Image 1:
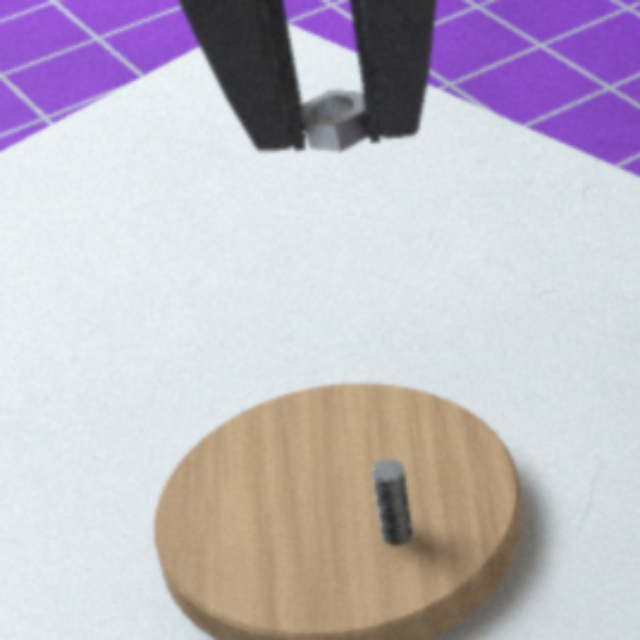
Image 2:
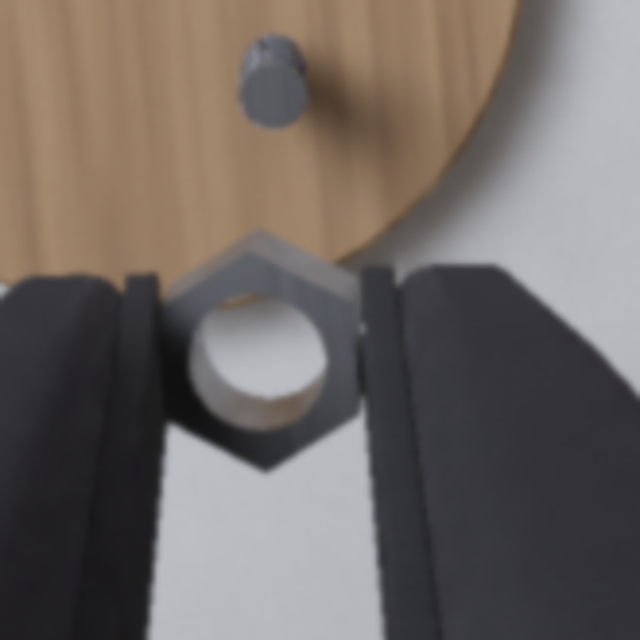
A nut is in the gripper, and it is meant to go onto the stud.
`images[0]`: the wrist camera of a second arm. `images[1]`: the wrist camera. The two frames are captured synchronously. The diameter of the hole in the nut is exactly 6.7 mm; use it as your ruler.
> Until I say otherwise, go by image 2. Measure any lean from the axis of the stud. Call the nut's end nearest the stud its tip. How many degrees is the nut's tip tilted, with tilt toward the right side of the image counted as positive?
5.1°

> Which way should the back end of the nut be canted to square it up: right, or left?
It should be canted right.

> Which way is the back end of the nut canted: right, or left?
It's canted left.
